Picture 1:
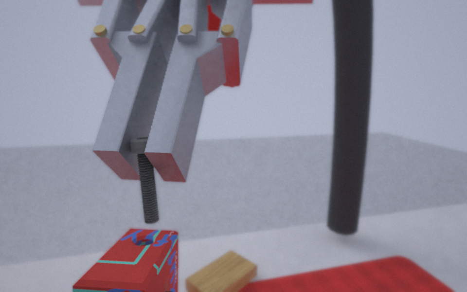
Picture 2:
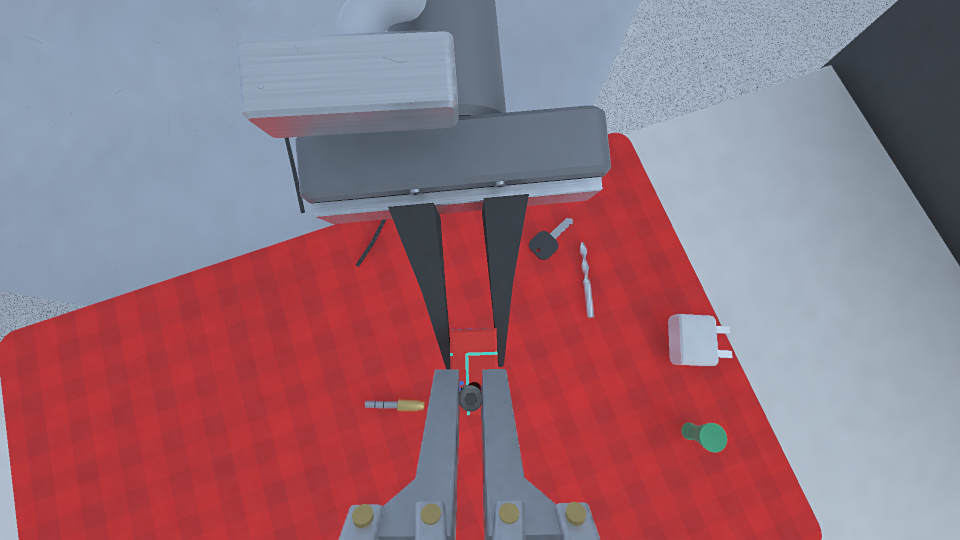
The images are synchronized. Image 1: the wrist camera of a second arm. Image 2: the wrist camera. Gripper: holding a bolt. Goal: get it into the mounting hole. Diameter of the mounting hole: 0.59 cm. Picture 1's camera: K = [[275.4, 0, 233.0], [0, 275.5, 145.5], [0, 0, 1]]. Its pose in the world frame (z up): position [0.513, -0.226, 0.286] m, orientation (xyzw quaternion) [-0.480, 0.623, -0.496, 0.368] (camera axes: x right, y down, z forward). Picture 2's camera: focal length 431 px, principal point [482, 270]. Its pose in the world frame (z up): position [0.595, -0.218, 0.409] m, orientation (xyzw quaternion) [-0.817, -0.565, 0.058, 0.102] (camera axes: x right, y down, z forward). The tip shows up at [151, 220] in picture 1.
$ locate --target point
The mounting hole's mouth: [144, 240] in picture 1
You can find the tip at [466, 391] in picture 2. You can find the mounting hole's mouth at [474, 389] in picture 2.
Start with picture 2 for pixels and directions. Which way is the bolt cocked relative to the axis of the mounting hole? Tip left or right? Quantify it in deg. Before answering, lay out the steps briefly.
Tip at [466, 391]
20 mm back along its center line: [469, 396]
If it were straight, that would be at [465, 400]
The difference has a component of 4.1 px right
At about 3.01 px/mm, that's 4.1 / 3.01 = 1.4 mm
Its tail end leans asin(1.4 / 20) = 4° that way, so its tip points left
=> 4 degrees left
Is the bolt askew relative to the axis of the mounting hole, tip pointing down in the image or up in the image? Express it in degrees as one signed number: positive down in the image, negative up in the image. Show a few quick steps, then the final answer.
Tip at [466, 391]
20 mm back along its center line: [469, 396]
If it were straight, that would be at [465, 400]
The difference has a component of 4.1 px up in the image
At about 3.1 px/mm, that's 4.1 / 3.1 = 1.3 mm
Its tail end leans asin(1.3 / 20) = 4° that way, so its tip points down in the image
=> 4
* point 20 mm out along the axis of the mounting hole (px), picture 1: [143, 182]
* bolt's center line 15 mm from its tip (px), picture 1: [147, 177]
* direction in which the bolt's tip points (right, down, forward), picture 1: [0.04, 0.98, 0.19]
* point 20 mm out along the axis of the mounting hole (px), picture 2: [474, 398]
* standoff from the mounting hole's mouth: 7.3 mm
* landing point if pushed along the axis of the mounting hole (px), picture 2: [466, 388]
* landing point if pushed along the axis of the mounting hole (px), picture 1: [152, 241]
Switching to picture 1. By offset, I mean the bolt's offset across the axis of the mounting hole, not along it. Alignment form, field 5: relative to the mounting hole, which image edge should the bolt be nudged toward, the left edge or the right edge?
Left edge
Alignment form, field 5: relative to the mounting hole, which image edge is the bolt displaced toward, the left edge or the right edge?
Right edge
